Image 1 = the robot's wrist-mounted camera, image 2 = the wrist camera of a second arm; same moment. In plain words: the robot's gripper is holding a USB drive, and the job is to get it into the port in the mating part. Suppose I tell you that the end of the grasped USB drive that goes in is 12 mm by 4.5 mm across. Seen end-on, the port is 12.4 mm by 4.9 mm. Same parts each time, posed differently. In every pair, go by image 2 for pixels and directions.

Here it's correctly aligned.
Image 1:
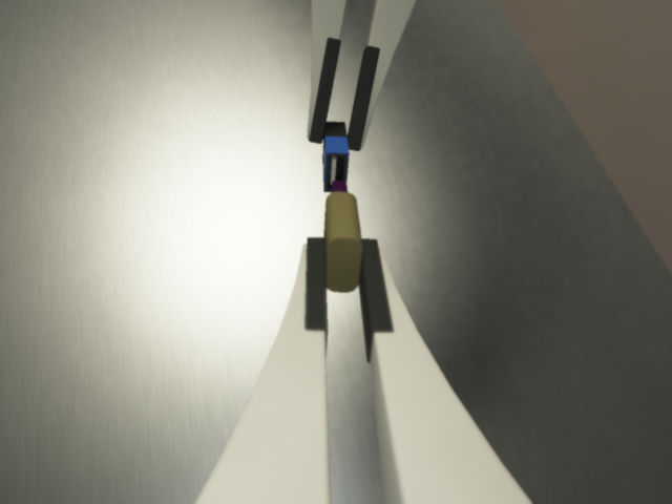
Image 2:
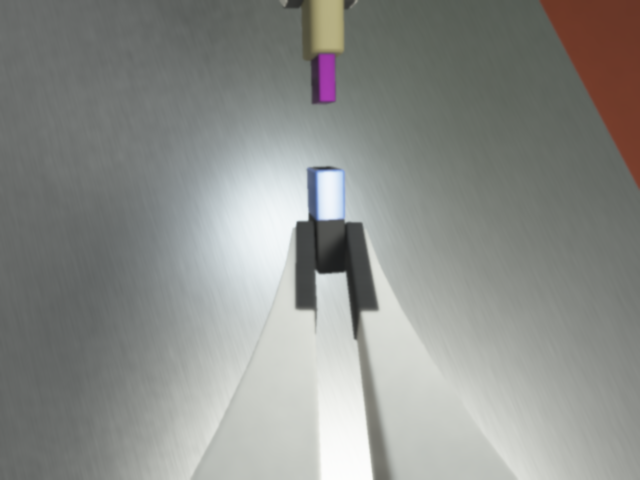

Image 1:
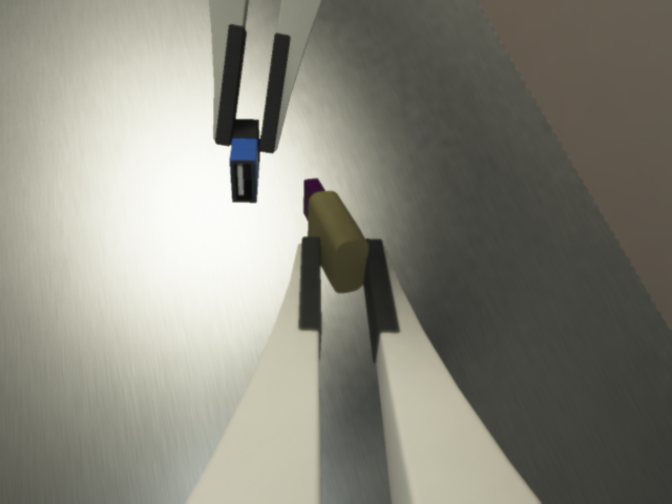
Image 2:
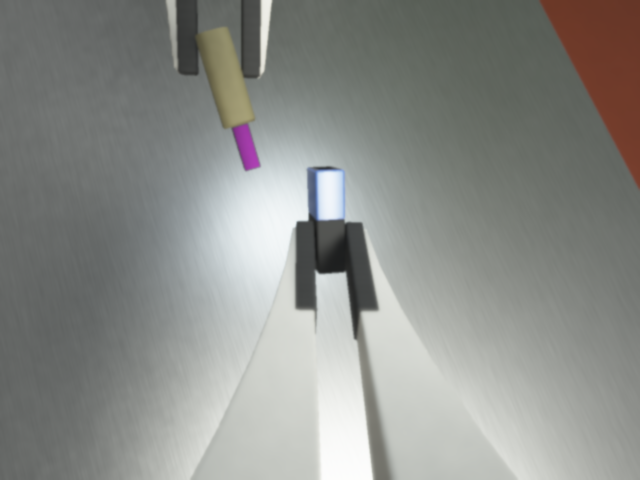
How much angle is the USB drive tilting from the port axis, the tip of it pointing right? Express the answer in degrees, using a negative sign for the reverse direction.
14
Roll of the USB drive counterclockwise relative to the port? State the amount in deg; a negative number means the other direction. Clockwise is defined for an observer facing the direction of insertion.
0
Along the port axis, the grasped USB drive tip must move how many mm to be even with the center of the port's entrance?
1 mm
